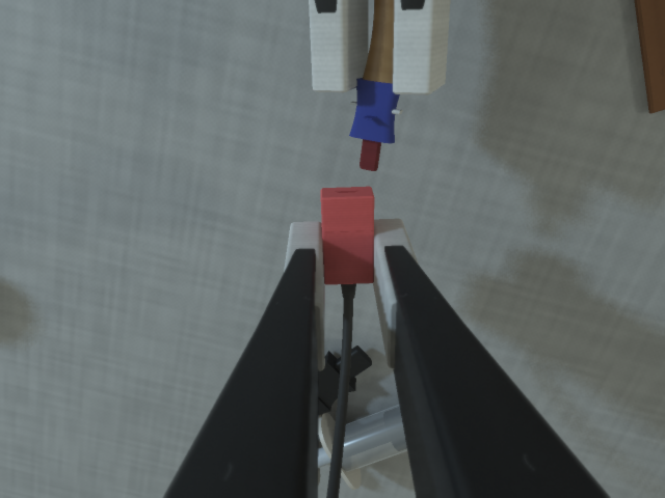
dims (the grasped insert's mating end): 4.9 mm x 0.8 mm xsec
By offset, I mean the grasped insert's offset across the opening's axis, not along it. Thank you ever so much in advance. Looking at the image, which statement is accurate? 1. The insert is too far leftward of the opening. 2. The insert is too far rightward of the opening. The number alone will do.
2

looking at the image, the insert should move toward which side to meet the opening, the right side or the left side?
the left side

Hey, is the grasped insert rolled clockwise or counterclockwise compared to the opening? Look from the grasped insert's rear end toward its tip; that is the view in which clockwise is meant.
Clockwise

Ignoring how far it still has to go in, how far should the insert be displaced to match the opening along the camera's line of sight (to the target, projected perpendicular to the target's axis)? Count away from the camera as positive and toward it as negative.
-5 mm

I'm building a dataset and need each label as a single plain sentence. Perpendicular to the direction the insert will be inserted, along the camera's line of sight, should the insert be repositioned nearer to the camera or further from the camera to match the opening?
It should be repositioned nearer to the camera.

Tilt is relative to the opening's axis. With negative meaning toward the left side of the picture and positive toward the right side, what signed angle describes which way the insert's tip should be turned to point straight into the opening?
+7°

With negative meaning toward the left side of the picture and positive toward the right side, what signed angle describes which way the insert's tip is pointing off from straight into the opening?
-7°

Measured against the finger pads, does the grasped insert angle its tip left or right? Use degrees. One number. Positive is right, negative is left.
-6
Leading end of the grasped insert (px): [367, 169]
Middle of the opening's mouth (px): [346, 191]
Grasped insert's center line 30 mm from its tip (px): [384, 42]
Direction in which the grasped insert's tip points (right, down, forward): [-0.10, 0.91, 0.40]
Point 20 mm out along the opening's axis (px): [345, 109]

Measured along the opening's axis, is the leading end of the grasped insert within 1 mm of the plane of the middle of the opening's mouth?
No
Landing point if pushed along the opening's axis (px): [367, 185]
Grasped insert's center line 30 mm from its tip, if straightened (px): [367, 42]
